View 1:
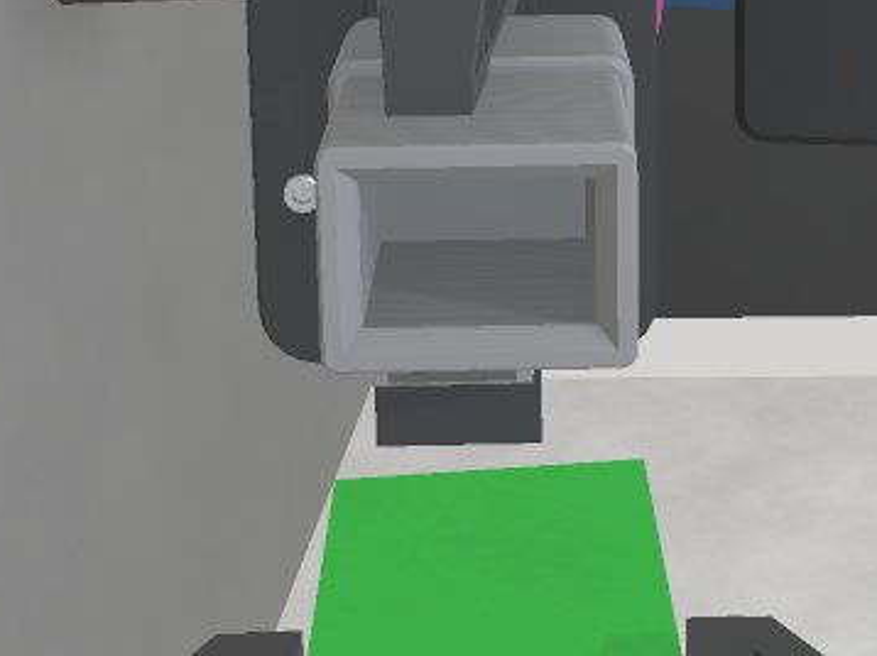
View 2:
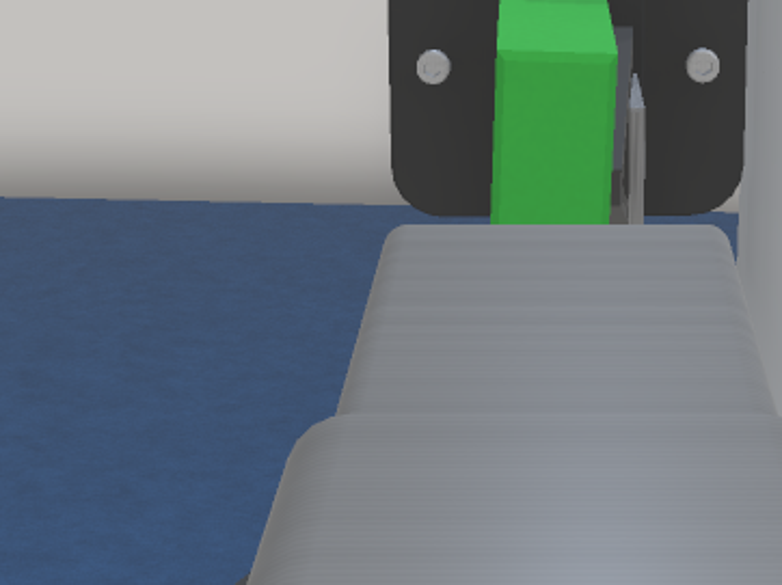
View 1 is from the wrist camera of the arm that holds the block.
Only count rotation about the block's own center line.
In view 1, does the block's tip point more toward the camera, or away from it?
Away

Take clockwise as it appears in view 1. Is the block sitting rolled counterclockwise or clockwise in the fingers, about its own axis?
Counterclockwise
